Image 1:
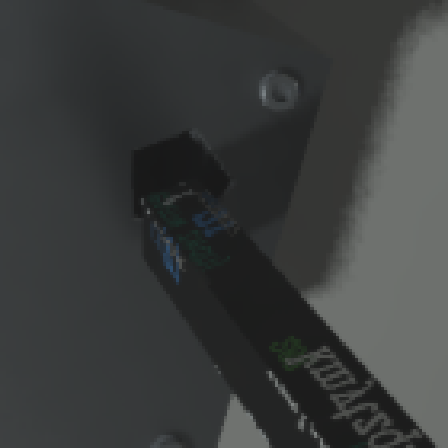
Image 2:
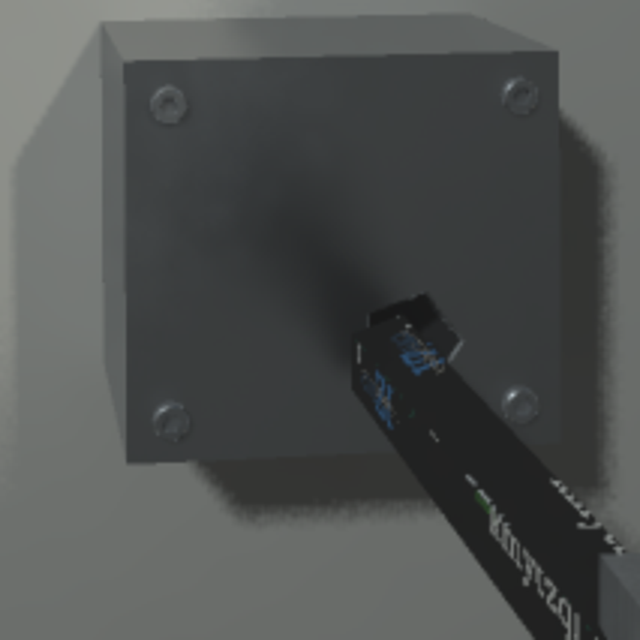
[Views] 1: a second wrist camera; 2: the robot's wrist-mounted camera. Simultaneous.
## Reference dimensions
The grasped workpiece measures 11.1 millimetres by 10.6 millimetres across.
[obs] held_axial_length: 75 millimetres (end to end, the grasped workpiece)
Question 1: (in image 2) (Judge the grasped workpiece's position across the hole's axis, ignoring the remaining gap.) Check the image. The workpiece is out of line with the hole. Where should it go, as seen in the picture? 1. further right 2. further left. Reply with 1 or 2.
1

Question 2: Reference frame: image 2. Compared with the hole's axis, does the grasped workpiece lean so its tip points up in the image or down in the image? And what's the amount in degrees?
down, 1 deg

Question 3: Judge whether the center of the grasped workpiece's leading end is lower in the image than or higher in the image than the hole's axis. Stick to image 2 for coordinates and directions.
lower

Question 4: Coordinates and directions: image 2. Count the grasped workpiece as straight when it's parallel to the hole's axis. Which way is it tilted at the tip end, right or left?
left
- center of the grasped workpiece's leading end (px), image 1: (181, 225)
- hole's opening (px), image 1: (178, 183)
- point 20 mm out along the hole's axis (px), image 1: (234, 254)
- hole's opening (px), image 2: (411, 343)
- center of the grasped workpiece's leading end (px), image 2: (387, 358)
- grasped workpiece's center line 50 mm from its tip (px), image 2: (576, 583)
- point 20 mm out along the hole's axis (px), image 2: (468, 414)
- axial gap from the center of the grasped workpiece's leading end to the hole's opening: 2.5 mm
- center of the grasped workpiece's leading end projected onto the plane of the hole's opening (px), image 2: (381, 350)
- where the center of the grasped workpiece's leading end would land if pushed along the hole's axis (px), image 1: (175, 216)
